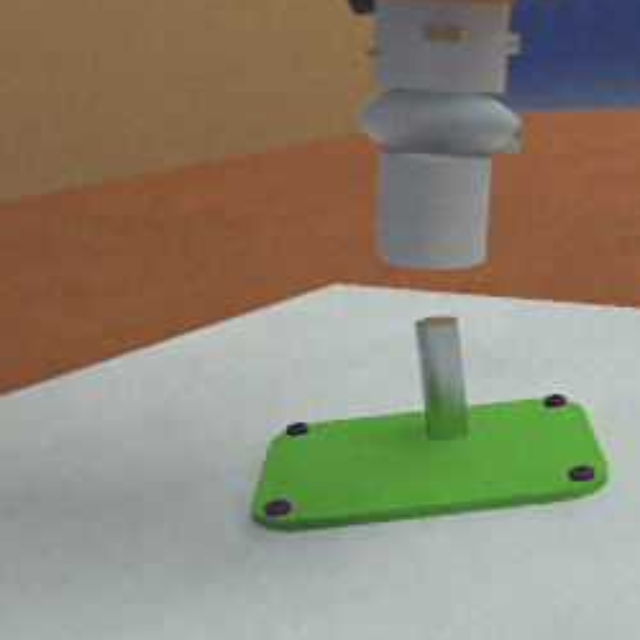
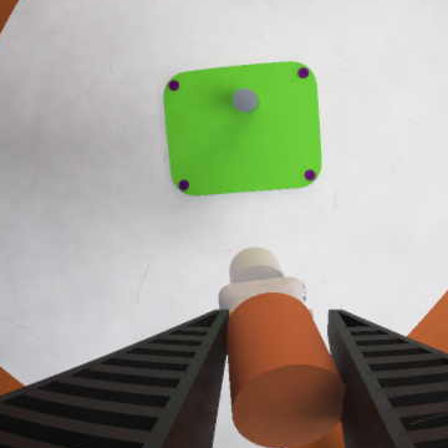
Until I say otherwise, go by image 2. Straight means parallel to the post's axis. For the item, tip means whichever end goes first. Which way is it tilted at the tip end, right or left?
left

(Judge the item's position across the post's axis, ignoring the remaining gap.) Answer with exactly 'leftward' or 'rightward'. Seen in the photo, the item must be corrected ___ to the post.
leftward

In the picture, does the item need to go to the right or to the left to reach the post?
It needs to go to the left.

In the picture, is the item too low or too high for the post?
It's too low in the picture.

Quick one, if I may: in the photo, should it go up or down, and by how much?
Up, 55.6 mm

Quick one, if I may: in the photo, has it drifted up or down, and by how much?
Down, 55.6 mm
